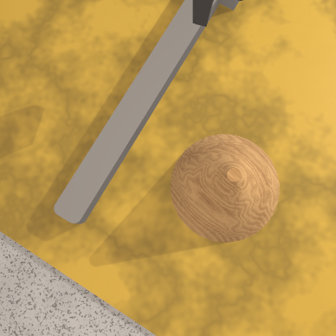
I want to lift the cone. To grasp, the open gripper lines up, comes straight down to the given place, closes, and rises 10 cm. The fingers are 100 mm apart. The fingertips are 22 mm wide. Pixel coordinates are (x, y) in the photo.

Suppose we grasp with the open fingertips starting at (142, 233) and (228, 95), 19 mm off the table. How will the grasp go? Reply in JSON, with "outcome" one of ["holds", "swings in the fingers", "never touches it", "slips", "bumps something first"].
{"outcome": "slips"}
